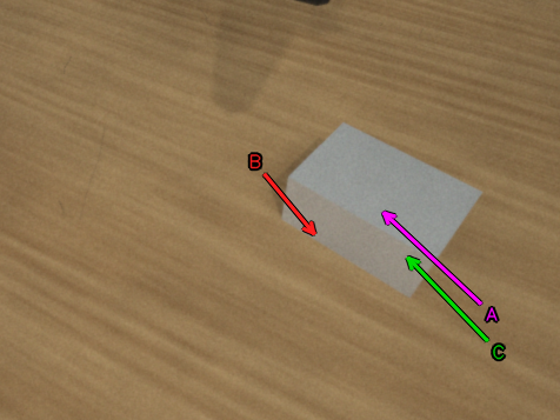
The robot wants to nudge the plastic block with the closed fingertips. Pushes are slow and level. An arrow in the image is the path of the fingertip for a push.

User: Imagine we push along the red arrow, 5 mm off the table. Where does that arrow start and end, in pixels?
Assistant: From (265, 174) to (313, 233)

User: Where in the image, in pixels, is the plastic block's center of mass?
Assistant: (375, 206)

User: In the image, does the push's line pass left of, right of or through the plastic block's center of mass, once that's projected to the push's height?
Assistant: Left of it

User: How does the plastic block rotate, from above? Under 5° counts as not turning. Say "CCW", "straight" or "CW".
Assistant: CCW
